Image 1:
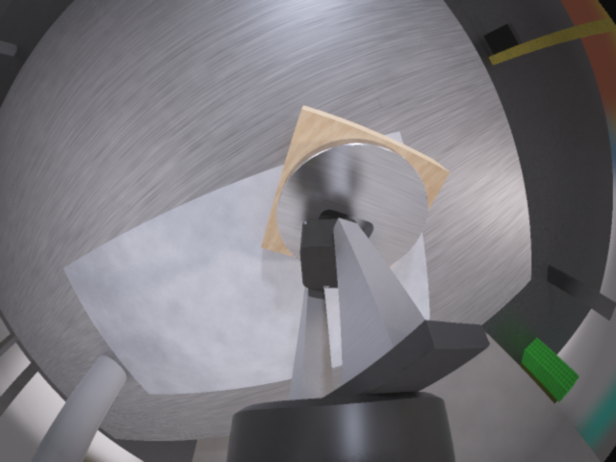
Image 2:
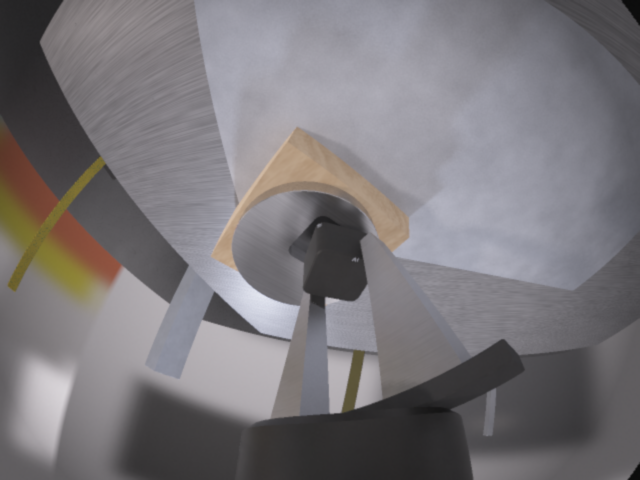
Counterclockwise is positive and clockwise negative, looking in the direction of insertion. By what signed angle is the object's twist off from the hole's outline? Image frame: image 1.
+21.1°
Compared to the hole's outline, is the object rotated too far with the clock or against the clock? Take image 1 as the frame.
against
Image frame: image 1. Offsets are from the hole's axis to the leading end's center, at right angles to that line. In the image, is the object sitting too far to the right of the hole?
No
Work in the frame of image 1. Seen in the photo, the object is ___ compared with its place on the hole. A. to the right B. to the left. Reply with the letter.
B
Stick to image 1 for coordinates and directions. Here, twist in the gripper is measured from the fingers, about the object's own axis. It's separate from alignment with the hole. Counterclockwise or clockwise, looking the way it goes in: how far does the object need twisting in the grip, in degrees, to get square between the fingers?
clockwise, 21.1 degrees
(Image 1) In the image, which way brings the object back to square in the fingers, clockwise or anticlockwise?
clockwise
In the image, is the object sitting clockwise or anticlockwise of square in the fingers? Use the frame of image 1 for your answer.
anticlockwise
